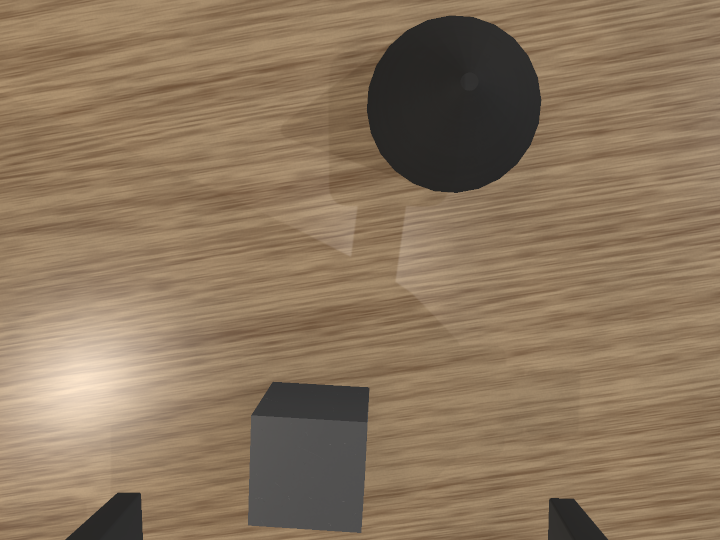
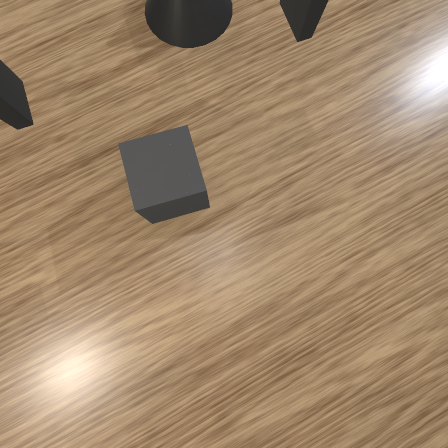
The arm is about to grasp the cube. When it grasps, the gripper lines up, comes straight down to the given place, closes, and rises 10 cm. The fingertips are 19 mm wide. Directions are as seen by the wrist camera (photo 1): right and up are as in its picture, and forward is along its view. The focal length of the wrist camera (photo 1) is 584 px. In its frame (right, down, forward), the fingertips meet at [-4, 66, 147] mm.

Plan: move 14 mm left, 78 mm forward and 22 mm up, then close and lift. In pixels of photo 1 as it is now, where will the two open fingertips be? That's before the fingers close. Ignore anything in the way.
[181, 381] and [446, 383]

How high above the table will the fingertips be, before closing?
22 mm

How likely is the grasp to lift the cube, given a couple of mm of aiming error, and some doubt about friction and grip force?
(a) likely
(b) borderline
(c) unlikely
b

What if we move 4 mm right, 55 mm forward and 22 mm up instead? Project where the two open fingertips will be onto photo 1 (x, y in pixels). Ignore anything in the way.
[213, 394] and [508, 396]

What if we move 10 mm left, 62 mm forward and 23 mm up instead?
[178, 389] and [463, 391]
